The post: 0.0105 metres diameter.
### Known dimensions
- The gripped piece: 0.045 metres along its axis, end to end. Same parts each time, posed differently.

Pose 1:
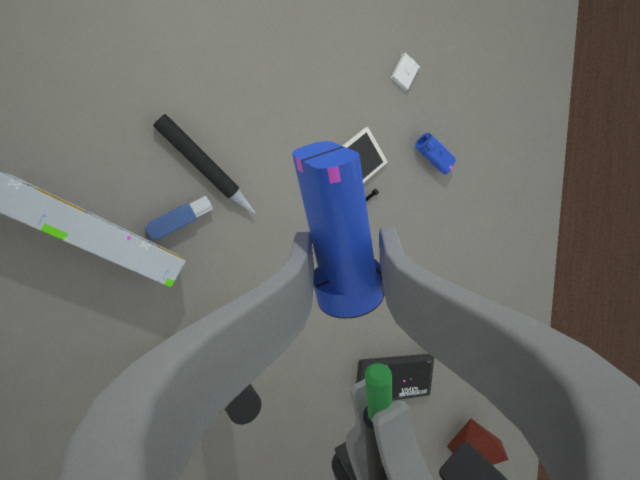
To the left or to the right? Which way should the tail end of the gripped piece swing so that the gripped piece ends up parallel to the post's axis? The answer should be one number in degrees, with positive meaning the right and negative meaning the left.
4.4

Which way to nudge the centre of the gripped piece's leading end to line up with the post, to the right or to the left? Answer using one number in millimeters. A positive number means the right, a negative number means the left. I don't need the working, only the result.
7

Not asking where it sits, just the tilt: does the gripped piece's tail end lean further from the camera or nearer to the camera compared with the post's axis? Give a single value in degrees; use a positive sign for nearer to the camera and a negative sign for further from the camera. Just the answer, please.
-6.5

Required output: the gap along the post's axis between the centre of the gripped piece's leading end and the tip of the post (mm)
50

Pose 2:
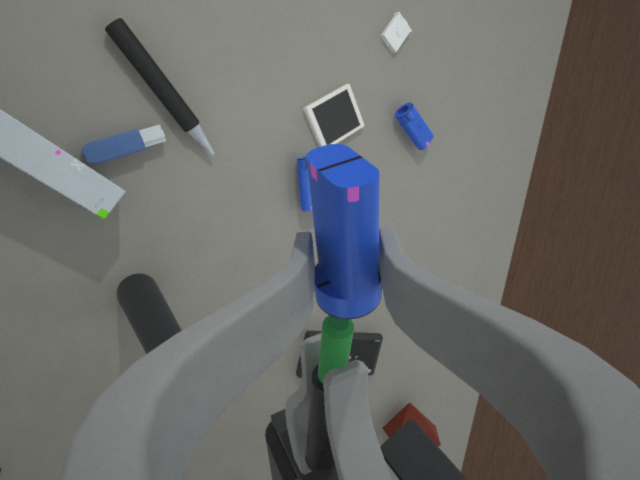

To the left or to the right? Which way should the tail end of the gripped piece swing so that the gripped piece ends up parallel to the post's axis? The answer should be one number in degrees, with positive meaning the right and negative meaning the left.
7.6

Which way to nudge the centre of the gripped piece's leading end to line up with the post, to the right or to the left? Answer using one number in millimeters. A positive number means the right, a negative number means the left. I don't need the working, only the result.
-2

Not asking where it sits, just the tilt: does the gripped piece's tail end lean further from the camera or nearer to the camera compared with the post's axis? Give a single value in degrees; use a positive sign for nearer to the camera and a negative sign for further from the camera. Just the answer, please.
1.8

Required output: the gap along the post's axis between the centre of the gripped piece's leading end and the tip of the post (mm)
13

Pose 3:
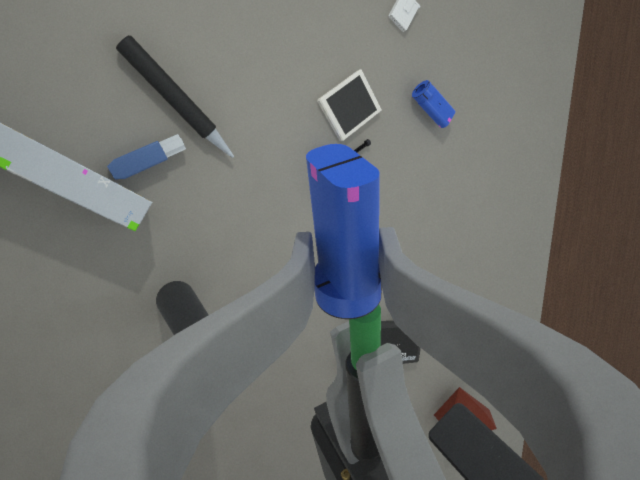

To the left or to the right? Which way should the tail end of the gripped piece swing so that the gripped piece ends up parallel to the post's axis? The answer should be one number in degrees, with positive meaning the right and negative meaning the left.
0.0

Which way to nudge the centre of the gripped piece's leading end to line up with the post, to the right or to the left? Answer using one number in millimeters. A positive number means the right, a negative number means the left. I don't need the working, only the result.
5

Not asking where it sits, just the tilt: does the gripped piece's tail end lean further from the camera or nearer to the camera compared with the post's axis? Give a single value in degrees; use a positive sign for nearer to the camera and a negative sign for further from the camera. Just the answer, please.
0.0

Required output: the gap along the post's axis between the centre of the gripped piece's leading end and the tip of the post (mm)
7

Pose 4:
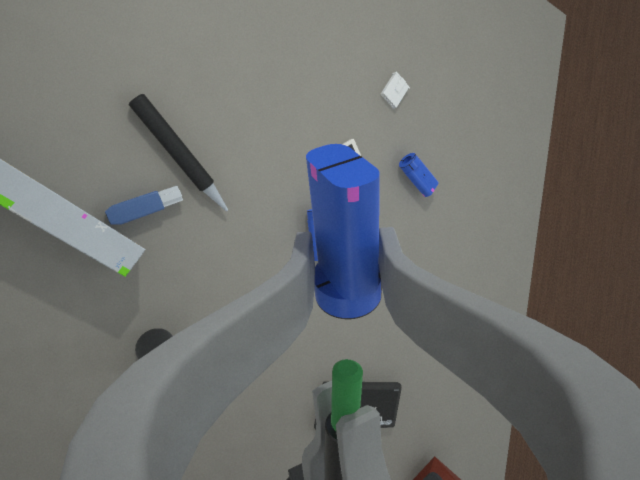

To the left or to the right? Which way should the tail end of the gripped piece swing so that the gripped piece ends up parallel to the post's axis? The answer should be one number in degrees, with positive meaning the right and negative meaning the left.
3.9

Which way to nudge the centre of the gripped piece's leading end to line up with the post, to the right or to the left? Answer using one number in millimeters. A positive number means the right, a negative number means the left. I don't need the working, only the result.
1

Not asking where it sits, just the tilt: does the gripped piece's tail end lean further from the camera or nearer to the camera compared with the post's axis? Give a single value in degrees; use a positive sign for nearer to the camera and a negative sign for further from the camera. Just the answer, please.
7.8

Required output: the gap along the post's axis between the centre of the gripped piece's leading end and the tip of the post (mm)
30

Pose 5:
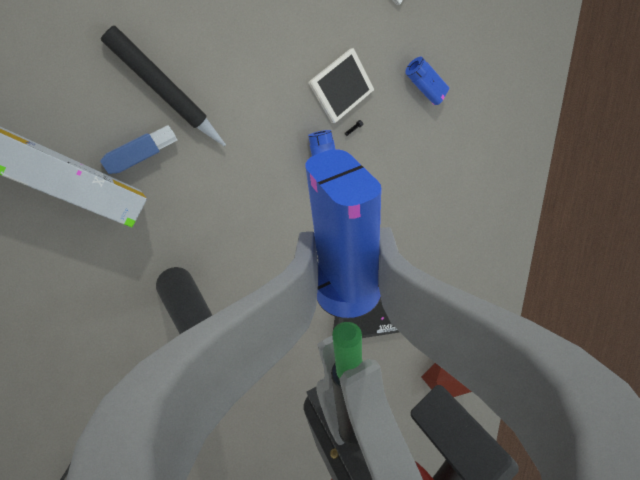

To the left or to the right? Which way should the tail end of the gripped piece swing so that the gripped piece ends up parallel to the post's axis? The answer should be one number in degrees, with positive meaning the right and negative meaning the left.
0.0

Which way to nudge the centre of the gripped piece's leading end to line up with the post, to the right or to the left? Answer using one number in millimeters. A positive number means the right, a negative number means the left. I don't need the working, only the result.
-1

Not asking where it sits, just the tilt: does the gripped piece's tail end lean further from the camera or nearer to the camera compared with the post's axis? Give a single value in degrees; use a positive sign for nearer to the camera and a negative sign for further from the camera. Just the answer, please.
0.0

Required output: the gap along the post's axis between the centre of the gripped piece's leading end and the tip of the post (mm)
23

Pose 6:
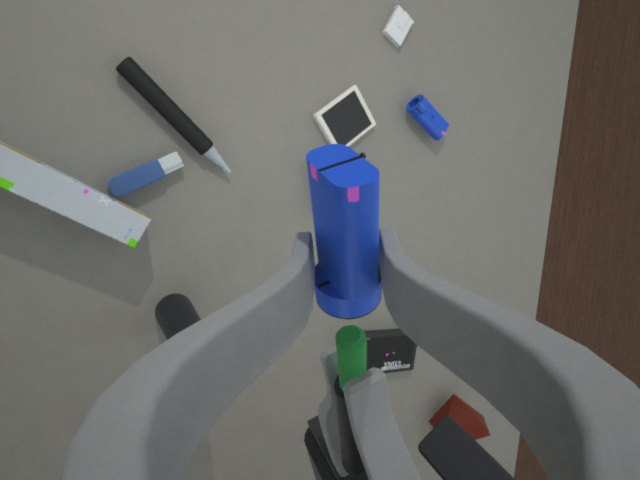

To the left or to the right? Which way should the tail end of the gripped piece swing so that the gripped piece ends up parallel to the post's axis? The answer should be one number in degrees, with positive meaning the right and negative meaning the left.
0.0

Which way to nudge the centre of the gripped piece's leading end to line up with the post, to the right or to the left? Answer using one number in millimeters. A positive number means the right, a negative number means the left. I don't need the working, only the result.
0

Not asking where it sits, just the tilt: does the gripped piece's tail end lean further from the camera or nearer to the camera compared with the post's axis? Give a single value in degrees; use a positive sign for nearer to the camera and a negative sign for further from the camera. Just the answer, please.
0.0

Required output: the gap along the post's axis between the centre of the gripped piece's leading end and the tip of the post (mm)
20
